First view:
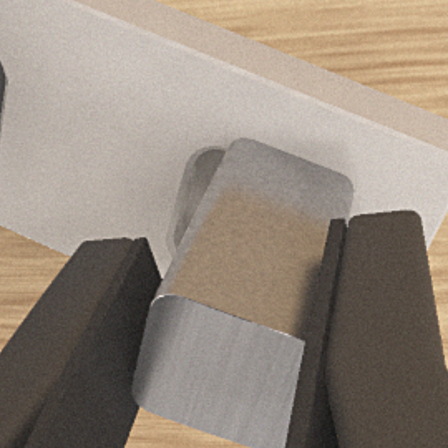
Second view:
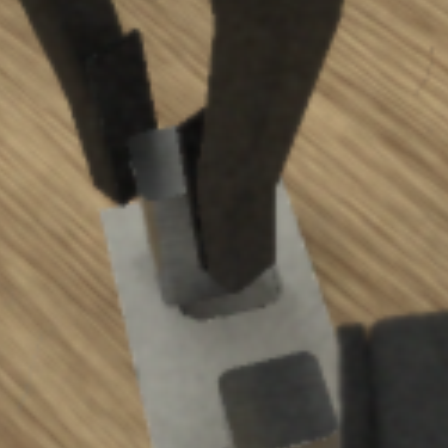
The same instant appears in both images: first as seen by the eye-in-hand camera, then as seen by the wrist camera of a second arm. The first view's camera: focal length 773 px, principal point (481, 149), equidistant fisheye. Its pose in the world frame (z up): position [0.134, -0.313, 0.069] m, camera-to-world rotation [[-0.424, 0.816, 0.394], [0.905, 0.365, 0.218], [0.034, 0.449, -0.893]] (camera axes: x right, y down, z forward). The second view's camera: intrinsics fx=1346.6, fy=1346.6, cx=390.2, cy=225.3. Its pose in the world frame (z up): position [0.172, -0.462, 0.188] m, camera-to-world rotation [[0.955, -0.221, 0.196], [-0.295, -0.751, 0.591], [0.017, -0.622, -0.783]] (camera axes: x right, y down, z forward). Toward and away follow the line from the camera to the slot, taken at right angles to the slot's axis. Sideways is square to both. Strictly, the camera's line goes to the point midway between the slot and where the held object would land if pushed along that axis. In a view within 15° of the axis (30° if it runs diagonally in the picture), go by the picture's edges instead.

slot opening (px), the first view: (247, 228)
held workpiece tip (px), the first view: (276, 209)
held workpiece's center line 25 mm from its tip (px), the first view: (231, 350)
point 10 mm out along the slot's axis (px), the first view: (227, 277)
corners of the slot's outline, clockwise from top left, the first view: (199, 143), (337, 198), (292, 304), (166, 256)
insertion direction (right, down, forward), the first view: [-0.03, -0.45, 0.89]
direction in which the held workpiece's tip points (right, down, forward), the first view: [-0.05, -0.45, 0.89]
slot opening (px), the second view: (224, 272)
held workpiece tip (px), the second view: (198, 266)
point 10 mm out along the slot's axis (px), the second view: (220, 238)
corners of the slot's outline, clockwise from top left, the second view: (167, 246), (260, 225), (283, 299), (187, 322)
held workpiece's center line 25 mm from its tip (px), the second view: (182, 175)
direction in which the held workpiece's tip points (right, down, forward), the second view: [-0.01, 0.63, 0.77]
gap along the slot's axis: 0.3 mm
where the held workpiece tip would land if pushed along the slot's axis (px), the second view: (198, 267)
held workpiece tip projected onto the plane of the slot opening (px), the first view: (276, 208)
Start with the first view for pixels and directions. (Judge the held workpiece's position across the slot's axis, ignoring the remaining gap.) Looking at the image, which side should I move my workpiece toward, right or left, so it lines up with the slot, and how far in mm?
Left, 2.4 mm
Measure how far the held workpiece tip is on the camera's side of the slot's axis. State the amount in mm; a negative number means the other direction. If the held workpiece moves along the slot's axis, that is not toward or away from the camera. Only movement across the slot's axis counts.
+4.4
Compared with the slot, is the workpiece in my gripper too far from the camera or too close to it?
It's too close to the camera.
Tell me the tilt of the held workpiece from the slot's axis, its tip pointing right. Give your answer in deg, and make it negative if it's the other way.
-1
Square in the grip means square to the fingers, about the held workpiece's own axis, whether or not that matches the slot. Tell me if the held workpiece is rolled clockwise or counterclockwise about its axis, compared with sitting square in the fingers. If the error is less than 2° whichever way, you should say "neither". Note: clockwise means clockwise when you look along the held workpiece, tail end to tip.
clockwise
